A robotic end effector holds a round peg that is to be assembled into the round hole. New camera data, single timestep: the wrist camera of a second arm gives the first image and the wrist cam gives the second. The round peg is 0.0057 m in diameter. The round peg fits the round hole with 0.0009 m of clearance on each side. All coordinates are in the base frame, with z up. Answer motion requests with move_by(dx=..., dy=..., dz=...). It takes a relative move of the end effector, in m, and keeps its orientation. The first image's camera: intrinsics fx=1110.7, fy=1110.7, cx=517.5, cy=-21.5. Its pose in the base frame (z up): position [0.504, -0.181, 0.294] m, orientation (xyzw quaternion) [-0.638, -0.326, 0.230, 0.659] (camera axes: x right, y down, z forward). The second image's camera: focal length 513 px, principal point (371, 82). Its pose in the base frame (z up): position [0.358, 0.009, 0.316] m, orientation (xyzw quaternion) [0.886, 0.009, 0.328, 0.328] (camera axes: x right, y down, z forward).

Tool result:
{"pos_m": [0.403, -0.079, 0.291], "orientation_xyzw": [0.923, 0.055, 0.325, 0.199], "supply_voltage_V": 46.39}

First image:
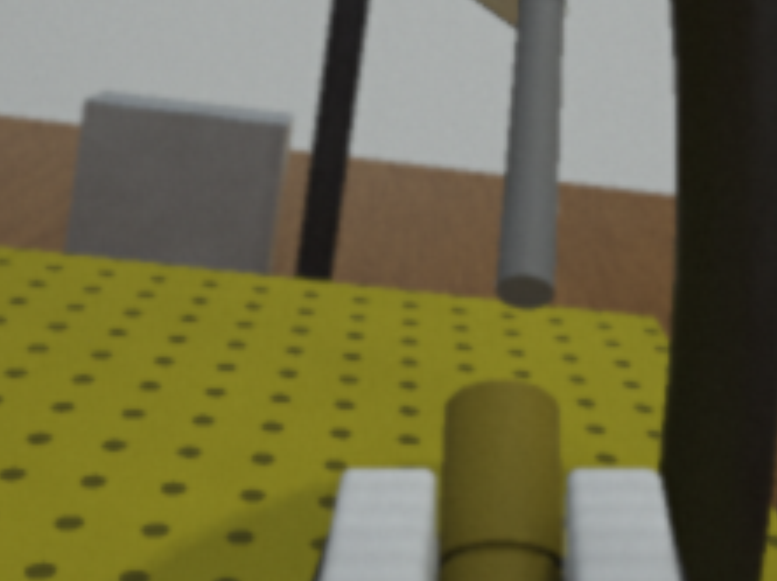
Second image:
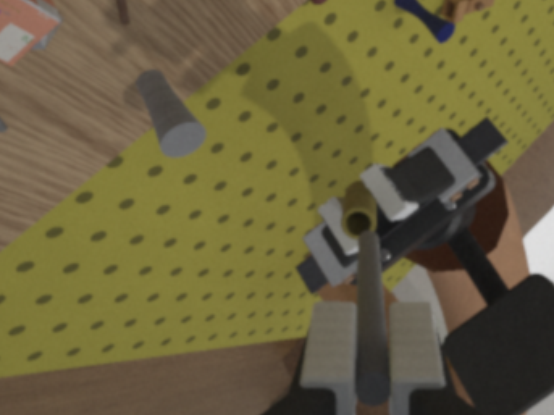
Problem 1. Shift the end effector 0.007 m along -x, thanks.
move_by(dx=-0.007, dy=0.000, dz=0.000)
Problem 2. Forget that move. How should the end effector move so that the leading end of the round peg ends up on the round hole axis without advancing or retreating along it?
move_by(dx=-0.002, dy=0.000, dz=-0.002)
